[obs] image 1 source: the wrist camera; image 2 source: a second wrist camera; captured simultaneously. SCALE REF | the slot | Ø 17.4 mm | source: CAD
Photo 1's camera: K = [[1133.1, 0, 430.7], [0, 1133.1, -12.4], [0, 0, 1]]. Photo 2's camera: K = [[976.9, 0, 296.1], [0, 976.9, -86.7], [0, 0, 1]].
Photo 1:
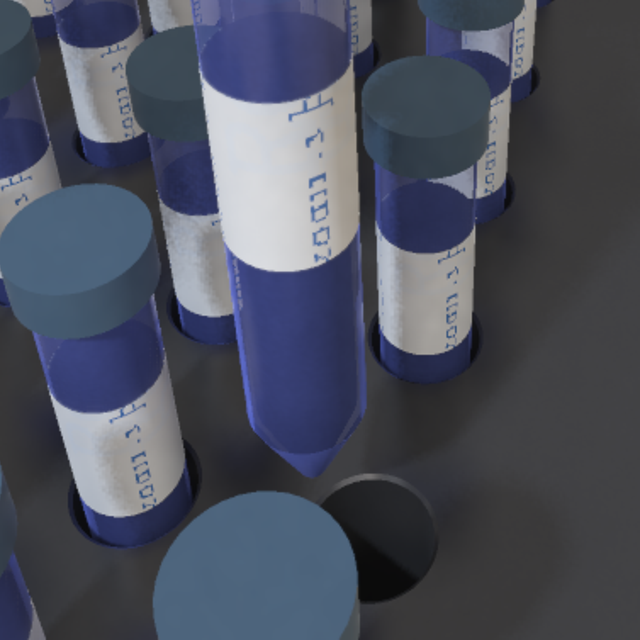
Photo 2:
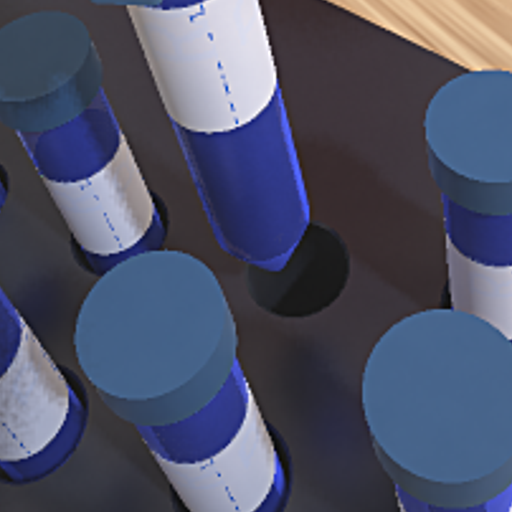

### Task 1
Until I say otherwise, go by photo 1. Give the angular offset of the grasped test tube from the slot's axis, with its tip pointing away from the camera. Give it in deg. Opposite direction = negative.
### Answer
0
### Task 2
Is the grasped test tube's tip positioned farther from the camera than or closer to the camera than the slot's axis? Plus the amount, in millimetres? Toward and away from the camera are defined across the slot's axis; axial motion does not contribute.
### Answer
Farther, 1.7 mm
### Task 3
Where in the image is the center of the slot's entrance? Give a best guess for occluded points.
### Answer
(370, 535)
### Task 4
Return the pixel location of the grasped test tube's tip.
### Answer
(312, 464)
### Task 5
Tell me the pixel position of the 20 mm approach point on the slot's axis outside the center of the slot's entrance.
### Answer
(367, 446)
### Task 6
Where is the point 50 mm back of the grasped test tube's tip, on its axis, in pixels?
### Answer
(287, 179)
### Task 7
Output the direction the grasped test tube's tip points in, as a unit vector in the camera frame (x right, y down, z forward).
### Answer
[0.00, 0.83, 0.56]
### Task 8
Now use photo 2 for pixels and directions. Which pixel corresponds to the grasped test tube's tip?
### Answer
(274, 260)
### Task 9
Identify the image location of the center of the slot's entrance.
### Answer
(296, 266)
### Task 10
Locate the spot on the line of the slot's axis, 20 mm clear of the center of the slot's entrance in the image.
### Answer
(278, 202)
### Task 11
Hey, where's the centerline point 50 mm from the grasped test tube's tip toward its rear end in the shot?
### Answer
(210, 55)
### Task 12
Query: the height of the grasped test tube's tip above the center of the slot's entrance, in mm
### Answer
15.0 mm
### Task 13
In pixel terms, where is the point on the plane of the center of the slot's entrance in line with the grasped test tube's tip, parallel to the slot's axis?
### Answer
(289, 306)
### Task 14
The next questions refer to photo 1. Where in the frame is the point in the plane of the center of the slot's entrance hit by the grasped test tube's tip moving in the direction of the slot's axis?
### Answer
(318, 529)
